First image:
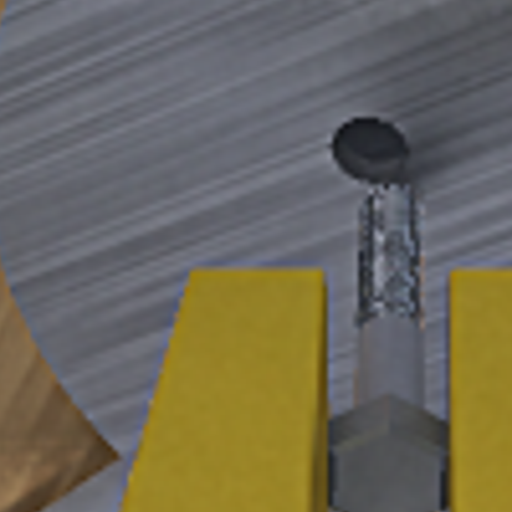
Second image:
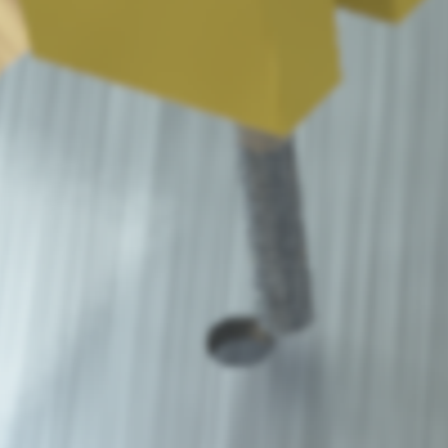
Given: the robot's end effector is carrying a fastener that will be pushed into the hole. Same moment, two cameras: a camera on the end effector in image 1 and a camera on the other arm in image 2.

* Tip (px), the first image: (393, 211)
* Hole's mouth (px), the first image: (370, 150)
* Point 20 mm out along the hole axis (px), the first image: (325, 303)
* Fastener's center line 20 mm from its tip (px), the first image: (390, 349)
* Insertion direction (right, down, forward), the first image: [0.14, -0.57, 0.81]
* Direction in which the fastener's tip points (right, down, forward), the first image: [0.00, -0.50, 0.87]
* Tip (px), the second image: (287, 320)
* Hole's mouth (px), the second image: (239, 341)
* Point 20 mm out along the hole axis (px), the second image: (215, 177)
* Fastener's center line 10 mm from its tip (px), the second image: (275, 225)
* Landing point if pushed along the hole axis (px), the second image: (289, 340)
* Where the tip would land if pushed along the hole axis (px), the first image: (398, 192)

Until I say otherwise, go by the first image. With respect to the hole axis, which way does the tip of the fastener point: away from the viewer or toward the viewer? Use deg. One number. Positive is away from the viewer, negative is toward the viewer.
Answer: 7

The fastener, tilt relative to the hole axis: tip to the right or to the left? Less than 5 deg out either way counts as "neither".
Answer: Left

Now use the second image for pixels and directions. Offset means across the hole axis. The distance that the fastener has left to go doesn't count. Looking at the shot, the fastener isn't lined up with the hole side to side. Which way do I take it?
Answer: Left
